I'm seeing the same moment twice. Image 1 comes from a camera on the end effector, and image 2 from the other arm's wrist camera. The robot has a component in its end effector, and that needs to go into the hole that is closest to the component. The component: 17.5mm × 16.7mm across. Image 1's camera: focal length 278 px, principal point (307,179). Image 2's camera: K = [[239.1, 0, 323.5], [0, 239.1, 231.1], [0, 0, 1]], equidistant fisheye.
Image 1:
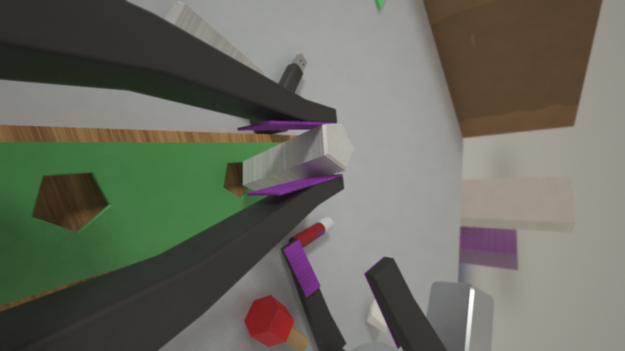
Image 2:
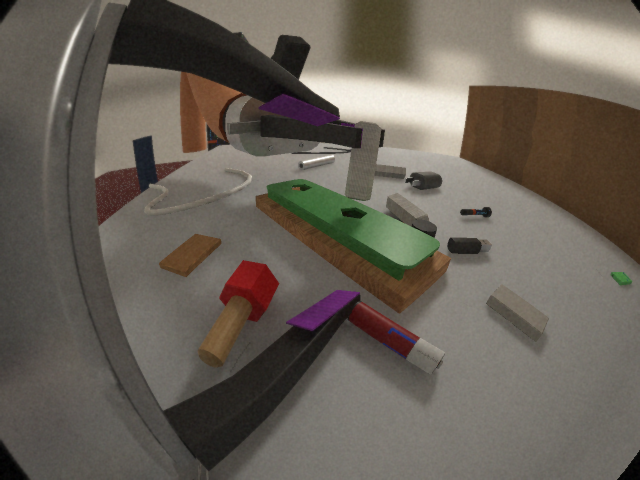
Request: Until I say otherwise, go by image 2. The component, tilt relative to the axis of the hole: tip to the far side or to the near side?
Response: Near side

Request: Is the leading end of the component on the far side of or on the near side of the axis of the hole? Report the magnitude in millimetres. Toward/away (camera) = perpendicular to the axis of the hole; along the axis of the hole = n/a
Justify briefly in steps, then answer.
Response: Image 2: tip at (357,198), hole at (353,212)
Image 1: tip at (255,176), hole at (239,178)
Let g be the gap along the axis, d the offset away from image 2's camera, and s the offset to the right in image 2
s ≈ 1.5 mm
In image 2 it looks 9.4 mm out along the axis: 0.92 g + 0.4 d = 9.4
In image 1 it looks 7.5 mm out along the axis: 0.63 g - 0.55 d + 0.54 s = 7.5
Solving: g = 10.4 mm, d = -0.3 mm
So: Near side, 0.3 mm

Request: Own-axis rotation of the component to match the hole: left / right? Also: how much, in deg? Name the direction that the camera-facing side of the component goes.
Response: Left, 3 degrees
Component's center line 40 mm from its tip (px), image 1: (319,151)
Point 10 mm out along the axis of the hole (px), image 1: (253,178)
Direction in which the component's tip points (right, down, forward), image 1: [-0.70, 0.21, 0.68]
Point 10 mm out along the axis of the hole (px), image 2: (354,198)
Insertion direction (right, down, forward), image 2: [-0.05, 0.88, 0.48]
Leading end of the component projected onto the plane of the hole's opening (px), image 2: (355,212)
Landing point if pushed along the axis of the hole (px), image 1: (241,177)

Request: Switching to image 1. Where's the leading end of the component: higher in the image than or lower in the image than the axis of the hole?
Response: Higher

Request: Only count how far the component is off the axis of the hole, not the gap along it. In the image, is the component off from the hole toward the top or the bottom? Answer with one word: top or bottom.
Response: top
